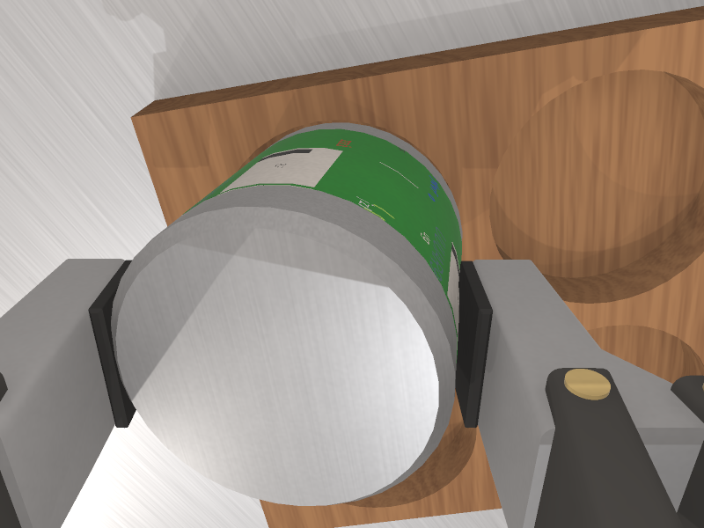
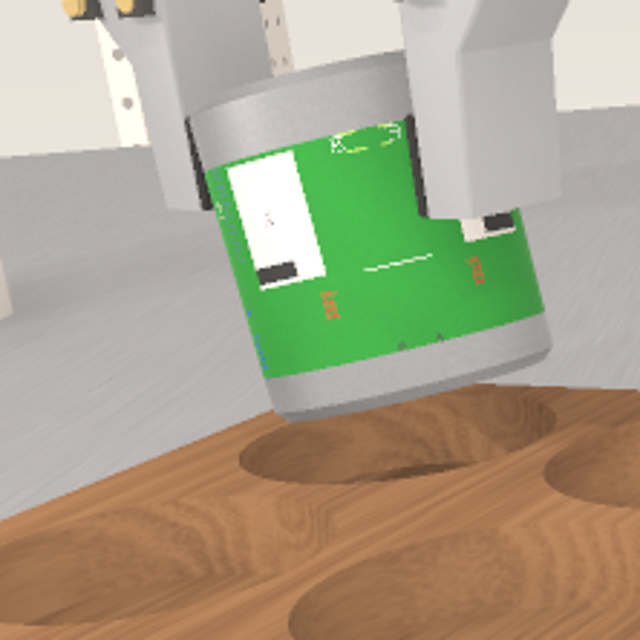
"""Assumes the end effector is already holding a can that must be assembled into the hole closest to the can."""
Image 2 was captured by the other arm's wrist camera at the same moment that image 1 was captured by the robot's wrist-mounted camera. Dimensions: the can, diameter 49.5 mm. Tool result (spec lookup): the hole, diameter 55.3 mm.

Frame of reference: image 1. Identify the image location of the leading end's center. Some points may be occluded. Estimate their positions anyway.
[346, 235]
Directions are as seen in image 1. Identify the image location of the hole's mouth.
[339, 239]
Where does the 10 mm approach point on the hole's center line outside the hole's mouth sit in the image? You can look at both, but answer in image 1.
[338, 258]
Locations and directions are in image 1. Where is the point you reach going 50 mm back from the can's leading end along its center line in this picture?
[277, 370]
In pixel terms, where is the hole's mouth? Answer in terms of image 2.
[399, 435]
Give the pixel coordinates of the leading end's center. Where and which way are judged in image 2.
[418, 388]
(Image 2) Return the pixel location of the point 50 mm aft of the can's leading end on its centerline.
[338, 96]
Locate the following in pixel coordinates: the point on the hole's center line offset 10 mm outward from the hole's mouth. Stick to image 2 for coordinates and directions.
[390, 379]
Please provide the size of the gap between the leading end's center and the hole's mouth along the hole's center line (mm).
7.5 mm
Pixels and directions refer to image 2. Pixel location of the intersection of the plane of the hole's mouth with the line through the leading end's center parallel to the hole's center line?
[424, 430]
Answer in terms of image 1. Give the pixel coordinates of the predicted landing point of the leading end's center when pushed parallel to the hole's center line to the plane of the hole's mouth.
[346, 221]
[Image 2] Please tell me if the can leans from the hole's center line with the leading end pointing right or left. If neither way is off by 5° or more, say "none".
Right
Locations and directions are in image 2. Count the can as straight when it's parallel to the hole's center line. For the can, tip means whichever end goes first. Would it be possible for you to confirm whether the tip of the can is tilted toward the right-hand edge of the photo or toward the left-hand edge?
It is tilted toward the right-hand edge.
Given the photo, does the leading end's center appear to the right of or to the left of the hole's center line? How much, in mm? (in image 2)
Right, 4.4 mm
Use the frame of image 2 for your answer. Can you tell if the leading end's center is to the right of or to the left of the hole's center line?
Right
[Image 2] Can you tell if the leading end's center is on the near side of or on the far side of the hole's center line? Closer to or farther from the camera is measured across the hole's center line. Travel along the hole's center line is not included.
Far side
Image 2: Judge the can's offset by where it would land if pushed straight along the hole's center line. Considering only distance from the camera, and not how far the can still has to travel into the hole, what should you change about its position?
Move it closer to the camera
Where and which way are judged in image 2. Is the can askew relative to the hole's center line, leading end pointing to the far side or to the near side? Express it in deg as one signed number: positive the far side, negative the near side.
-9.3
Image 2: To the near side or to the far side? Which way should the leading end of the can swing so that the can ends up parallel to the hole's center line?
Far side
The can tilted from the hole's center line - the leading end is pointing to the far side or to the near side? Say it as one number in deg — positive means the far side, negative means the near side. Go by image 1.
1.4
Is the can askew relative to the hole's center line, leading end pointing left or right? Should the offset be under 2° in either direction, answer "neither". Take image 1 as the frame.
Right
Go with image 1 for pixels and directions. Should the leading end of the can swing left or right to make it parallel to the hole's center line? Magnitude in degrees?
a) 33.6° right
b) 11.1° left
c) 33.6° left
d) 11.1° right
b
